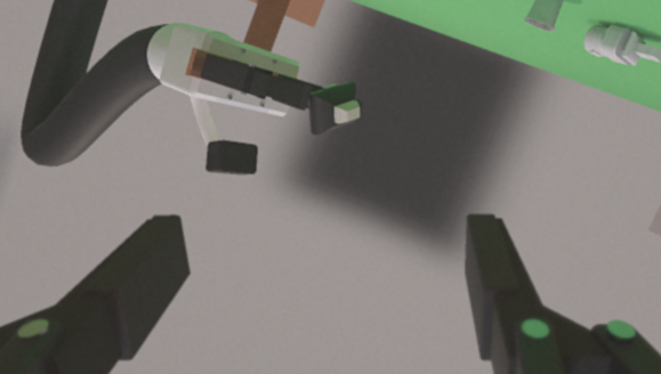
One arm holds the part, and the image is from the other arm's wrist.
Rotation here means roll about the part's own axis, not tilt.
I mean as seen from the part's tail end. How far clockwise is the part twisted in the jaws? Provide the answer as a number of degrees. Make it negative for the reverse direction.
26

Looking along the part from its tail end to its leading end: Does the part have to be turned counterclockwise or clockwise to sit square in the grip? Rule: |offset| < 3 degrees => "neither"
Counterclockwise

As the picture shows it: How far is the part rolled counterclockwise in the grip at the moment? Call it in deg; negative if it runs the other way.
26

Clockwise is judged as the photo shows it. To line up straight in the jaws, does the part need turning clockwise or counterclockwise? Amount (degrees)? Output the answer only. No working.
26 degrees clockwise
